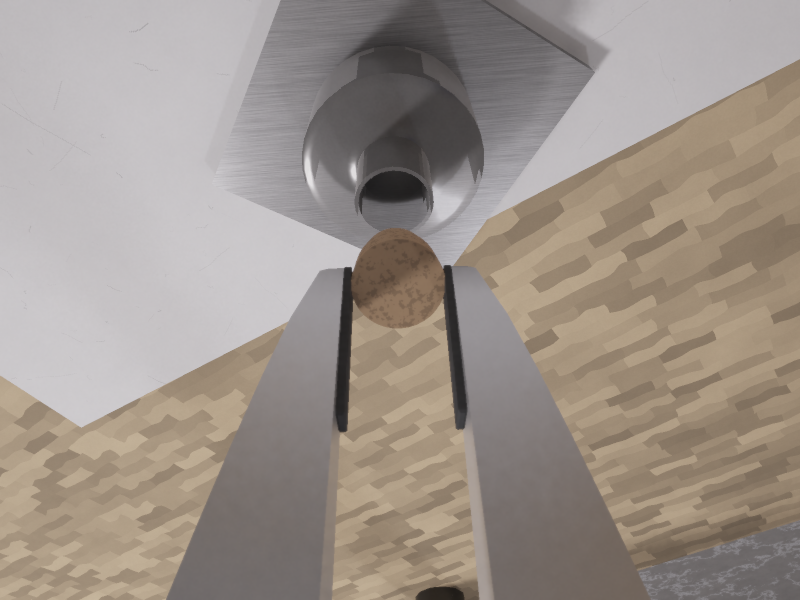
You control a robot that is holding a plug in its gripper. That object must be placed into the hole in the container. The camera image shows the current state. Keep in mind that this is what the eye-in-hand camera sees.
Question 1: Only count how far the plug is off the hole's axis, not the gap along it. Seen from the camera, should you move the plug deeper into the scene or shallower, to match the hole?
Shallower

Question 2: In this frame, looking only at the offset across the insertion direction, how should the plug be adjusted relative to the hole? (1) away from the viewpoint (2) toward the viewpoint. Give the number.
2

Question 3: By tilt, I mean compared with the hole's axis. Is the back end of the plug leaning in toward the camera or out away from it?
toward
